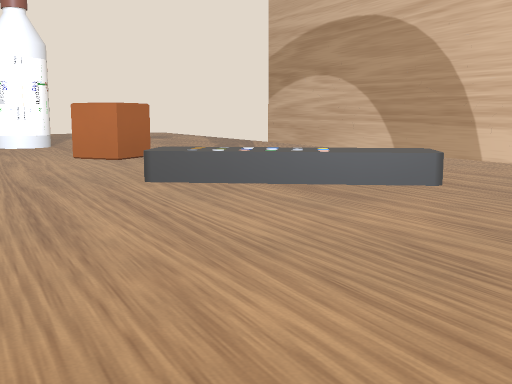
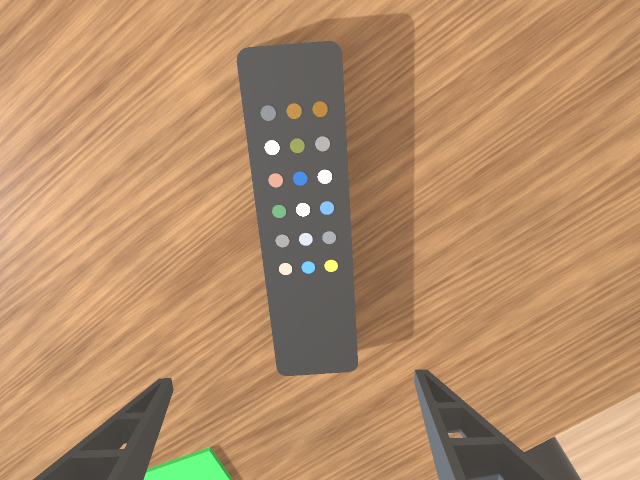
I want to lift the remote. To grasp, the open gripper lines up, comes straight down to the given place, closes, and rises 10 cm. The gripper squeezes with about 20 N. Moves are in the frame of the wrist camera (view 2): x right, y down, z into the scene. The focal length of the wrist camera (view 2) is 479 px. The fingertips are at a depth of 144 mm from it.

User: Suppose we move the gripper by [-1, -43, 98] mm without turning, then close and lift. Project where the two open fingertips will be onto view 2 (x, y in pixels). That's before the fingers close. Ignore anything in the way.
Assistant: [229, 241] and [374, 236]

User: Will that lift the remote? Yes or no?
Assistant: No
